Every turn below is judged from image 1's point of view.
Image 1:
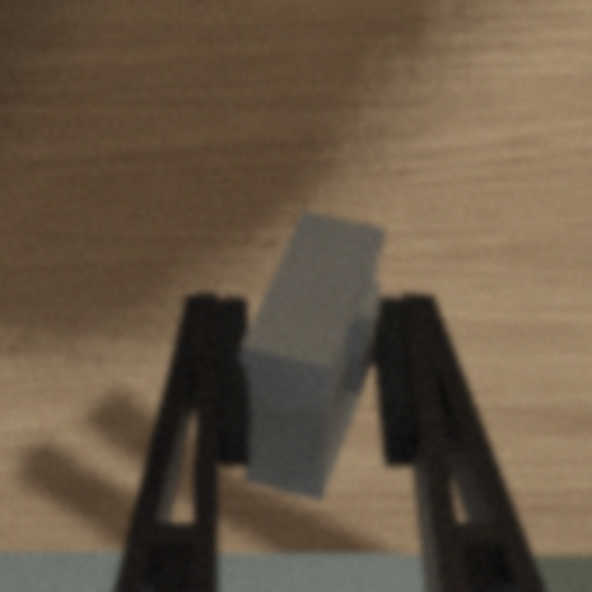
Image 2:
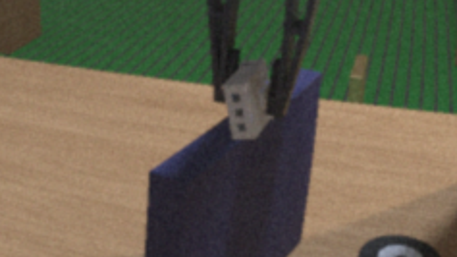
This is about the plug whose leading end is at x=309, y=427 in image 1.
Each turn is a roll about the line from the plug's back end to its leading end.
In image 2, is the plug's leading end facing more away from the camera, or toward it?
toward
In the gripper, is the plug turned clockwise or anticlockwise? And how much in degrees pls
clockwise, 19°
